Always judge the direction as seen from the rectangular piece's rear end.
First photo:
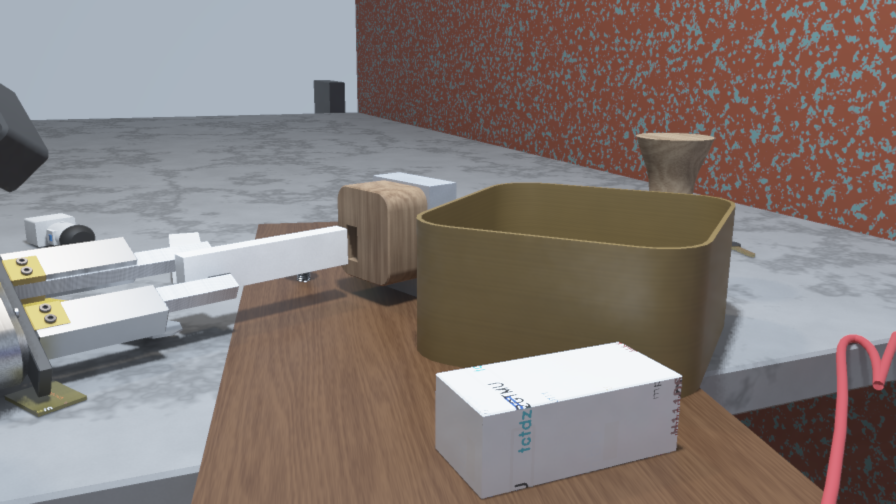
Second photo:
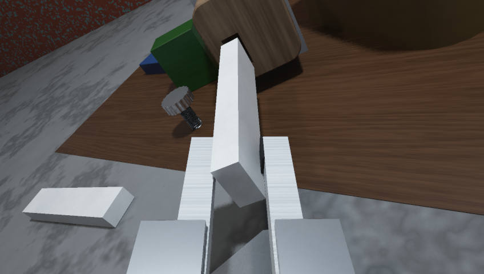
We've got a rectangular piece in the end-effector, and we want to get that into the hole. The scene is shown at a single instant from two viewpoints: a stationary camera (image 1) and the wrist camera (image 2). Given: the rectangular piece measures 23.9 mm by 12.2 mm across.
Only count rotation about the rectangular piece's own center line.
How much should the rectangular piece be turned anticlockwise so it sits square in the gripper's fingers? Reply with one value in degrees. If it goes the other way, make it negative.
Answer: -28

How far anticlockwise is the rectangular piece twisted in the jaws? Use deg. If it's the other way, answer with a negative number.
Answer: 28
